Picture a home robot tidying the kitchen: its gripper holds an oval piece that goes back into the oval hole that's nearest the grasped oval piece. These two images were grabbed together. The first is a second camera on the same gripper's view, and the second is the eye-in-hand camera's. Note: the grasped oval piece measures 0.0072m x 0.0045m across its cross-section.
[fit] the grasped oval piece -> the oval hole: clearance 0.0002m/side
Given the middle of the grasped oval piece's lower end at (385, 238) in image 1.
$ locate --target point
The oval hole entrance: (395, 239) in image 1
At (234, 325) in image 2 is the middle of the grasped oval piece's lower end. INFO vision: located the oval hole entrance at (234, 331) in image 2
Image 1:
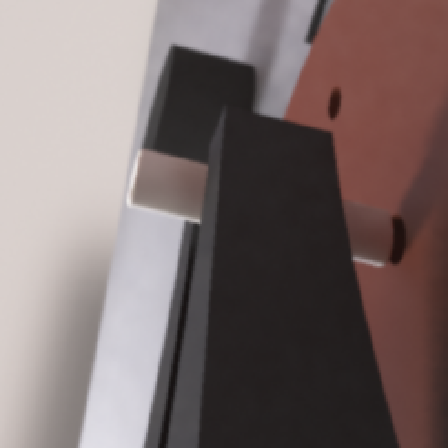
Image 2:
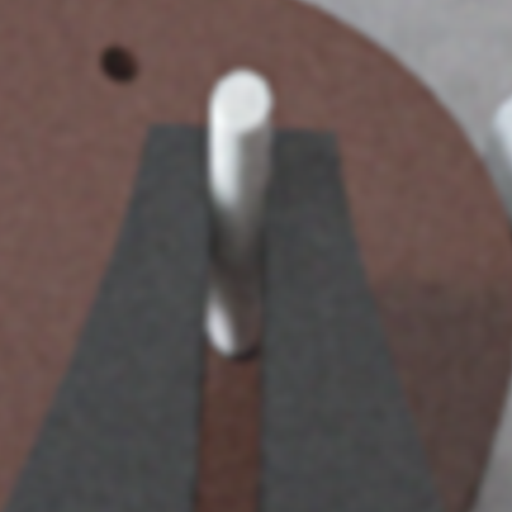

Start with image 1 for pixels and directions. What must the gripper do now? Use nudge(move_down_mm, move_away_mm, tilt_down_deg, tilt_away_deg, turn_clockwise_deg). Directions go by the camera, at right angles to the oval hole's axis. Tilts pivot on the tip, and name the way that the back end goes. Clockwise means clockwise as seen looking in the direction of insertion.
nudge(-0.1, 0.1, 0, 0, -21)

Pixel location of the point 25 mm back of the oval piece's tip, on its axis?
(158, 182)

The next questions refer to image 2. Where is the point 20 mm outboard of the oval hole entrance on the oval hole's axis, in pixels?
(240, 180)

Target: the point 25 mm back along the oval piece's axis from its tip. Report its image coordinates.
(242, 125)

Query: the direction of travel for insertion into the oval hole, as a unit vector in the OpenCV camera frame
[-0.01, 0.73, 0.68]

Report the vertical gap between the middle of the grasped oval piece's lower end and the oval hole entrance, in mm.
1 mm

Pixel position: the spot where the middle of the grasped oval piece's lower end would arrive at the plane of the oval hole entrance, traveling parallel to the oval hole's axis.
(234, 332)

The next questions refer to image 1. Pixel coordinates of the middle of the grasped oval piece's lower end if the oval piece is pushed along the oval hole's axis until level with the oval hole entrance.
(395, 240)

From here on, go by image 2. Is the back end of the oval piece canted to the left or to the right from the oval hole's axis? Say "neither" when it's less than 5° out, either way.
neither
